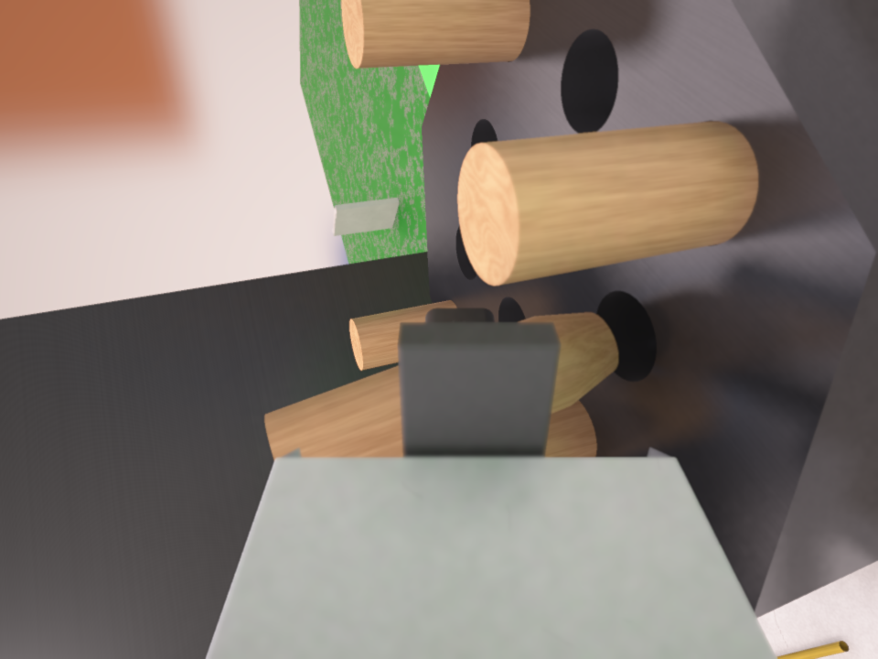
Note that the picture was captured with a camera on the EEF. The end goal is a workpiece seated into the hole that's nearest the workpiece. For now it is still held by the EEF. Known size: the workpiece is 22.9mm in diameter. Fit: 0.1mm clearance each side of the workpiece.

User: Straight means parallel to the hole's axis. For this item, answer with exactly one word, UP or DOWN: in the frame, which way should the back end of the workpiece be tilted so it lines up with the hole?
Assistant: UP
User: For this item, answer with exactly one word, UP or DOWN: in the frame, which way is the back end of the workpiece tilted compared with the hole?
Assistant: DOWN
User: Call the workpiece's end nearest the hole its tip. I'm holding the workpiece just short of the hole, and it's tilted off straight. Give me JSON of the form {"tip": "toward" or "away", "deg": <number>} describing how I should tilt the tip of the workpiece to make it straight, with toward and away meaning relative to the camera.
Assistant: {"tip": "away", "deg": 6}
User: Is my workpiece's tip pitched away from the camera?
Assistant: No.
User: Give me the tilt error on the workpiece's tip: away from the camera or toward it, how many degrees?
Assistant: Toward the camera, 6°
